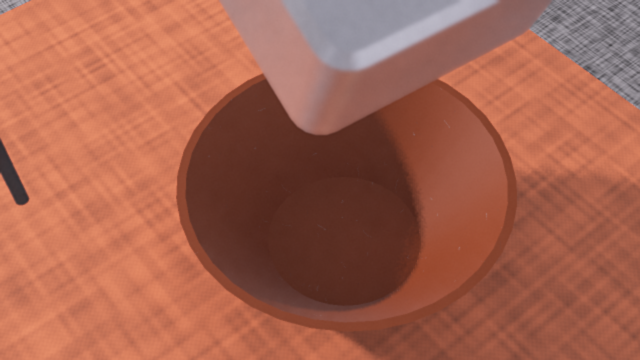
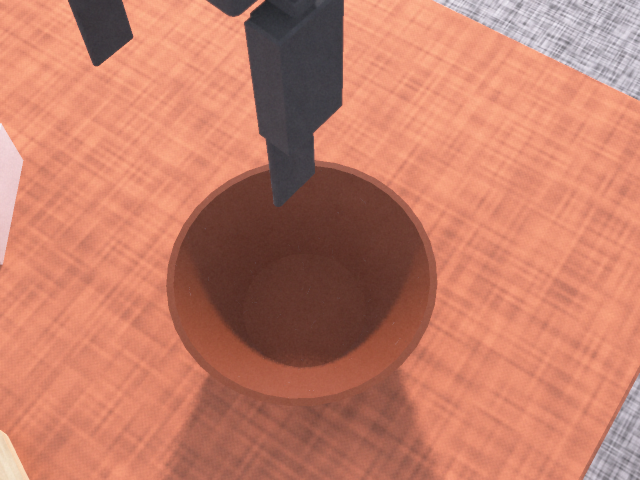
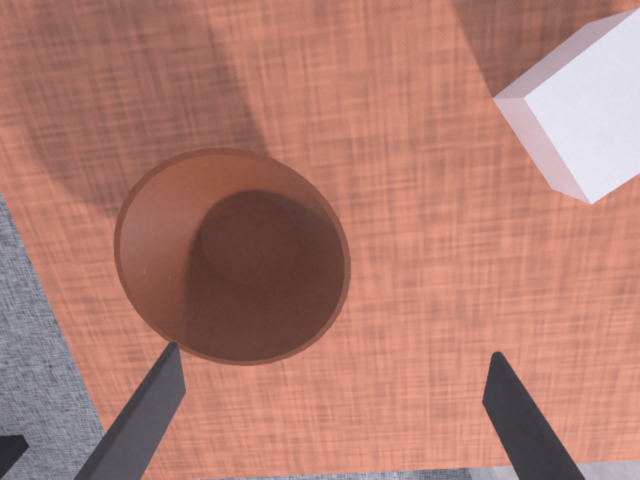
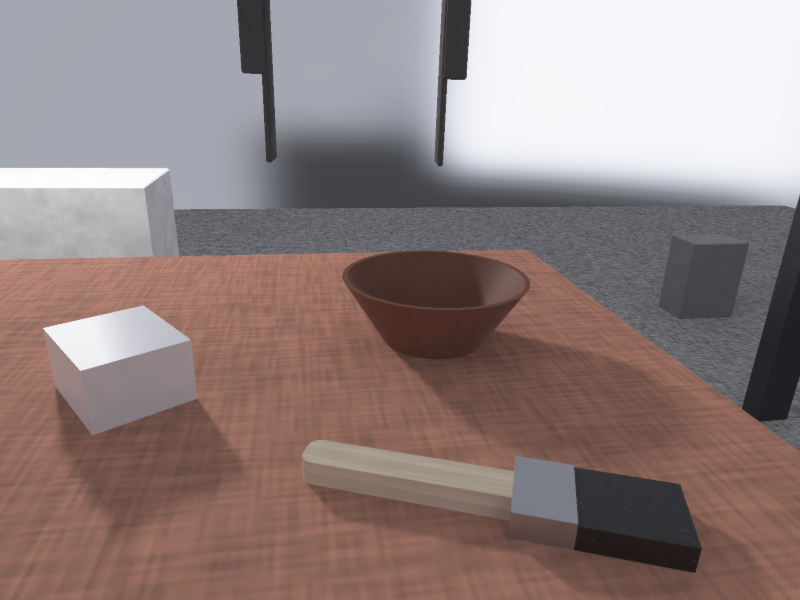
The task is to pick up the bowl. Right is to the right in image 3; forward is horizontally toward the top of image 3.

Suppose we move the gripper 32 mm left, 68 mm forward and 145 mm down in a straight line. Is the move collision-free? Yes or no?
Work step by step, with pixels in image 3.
Path of the gripper's tip: (332, 372) to (286, 133)
Height above the table: 123 mm to -22 mm
After 99 mm, a finger hits the bowl at (194, 172).
Answer: No
